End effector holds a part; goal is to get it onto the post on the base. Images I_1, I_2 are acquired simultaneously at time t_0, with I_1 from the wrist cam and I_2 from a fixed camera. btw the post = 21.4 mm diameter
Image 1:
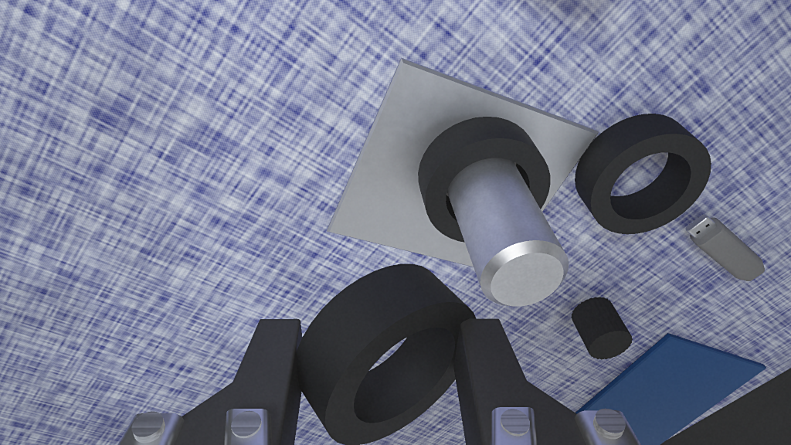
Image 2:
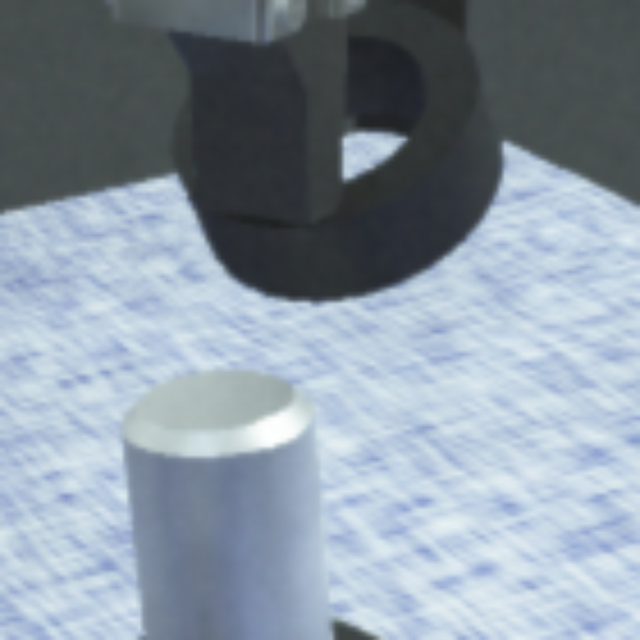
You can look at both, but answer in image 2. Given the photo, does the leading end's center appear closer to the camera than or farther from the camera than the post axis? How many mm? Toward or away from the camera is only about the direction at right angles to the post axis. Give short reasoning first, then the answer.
Image 2: leading end at (352, 188), post at (215, 399)
Image 1: leading end at (371, 333), post at (527, 280)
Let g be the gap along the axis, d the offset away from image 2's camera, and s the offset to the right in image 2
s ≈ 17.4 mm
In image 2 it looks 23.2 mm out along the axis: 0.92 g + 0.38 d - 0.01 s = 23.2
In image 1 it looks -34.0 mm across the axis (right is positive): -1.0 d - 0.03 s = -34.0
Solving: g = 11.6 mm, d = 33.5 mm
Final answer: 33.5 mm farther

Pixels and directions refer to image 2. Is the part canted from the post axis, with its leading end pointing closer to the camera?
no

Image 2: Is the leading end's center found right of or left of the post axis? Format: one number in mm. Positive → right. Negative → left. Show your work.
Leading end at (352, 188), post at (215, 399)
Gap along the axis ≈ 11.5 mm
Pushed straight on, it lands at (359, 279)
Its miss has a component of 152.5 px right
Scale that way ≈ 8.76 px/mm
Offset = 152.5 / 8.76 = 17.4 mm
Final answer: 17.4

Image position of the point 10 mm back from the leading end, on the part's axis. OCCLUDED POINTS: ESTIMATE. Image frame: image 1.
(398, 366)

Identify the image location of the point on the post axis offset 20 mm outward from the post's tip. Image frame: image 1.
(558, 348)

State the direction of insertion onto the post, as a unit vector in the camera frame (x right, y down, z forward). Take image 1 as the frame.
[-0.12, -0.62, 0.78]

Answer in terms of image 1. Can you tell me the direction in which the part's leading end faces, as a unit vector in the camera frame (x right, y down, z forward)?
[-0.56, -0.52, 0.64]

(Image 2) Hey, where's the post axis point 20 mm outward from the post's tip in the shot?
(199, 226)

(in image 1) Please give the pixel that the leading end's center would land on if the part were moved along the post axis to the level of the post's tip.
(366, 294)

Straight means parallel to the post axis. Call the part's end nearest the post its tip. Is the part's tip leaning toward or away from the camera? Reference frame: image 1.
It's leaning toward the camera.

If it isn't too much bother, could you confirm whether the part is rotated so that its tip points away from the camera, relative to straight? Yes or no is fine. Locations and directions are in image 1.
No

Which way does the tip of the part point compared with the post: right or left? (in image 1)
Left

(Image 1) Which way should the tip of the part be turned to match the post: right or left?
Right
